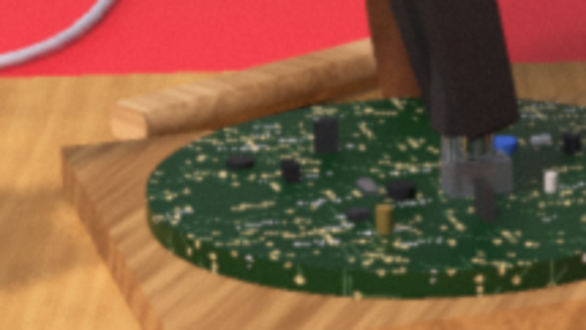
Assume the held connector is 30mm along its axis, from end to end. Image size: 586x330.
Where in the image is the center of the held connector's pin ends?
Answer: (468, 158)

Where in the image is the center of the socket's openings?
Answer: (476, 156)

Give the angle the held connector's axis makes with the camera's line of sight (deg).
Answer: 70°

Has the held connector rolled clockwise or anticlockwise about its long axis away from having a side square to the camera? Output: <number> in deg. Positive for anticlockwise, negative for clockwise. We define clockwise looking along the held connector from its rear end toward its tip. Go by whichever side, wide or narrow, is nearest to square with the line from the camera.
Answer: 24

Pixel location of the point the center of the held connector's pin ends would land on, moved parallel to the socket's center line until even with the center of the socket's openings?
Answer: (468, 165)

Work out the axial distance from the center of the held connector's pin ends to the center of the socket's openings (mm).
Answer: 1.5 mm

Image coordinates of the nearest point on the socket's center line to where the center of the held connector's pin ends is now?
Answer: (476, 150)

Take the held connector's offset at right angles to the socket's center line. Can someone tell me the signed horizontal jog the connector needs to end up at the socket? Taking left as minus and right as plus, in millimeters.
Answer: +1.9 mm

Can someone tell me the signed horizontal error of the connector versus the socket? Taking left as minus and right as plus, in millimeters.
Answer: -1.9 mm

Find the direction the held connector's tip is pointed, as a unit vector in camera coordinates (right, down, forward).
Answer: [-0.03, 0.95, 0.32]

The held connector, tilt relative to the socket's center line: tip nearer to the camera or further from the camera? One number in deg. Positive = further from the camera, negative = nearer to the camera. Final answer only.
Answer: 2
